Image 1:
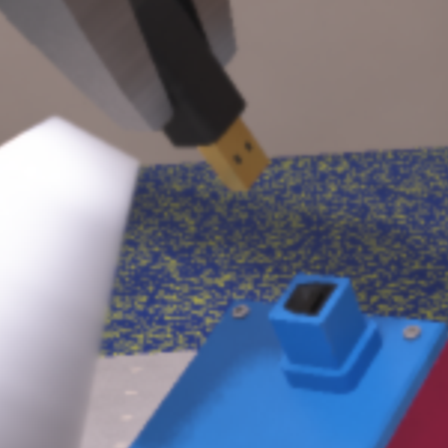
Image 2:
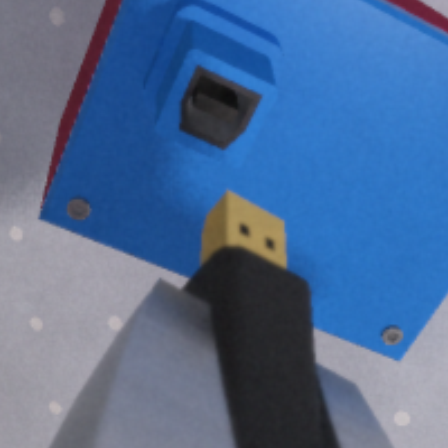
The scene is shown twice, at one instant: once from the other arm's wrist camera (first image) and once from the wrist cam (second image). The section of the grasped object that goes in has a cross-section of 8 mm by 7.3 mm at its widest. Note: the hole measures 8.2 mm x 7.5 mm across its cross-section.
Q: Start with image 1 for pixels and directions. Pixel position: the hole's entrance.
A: [308, 298]
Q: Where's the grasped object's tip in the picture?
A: [247, 177]
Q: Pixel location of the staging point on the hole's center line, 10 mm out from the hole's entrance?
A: [293, 260]
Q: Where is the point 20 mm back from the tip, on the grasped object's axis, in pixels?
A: [186, 90]
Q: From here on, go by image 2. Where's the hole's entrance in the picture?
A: [215, 110]
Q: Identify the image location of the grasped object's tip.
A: [238, 224]
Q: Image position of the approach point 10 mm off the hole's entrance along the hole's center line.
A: [218, 138]
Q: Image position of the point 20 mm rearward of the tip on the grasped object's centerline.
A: [239, 350]
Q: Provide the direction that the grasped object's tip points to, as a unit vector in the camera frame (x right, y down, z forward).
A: [0.01, -0.79, 0.61]
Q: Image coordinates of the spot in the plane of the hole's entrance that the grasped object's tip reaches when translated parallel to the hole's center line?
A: [226, 121]
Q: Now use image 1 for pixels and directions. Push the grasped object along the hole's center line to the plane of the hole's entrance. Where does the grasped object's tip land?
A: [301, 304]
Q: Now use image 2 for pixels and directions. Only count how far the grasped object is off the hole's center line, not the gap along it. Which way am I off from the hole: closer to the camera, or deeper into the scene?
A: Deeper into the scene.
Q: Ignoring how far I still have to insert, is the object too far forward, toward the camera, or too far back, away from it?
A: It's too far back.
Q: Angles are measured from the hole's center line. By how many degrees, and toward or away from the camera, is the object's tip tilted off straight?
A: 13 degrees, toward the camera.
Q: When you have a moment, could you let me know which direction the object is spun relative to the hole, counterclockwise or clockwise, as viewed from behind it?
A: Clockwise
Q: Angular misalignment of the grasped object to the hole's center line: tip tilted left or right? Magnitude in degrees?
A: 4 degrees right
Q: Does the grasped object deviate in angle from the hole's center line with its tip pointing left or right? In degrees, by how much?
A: 4 degrees right
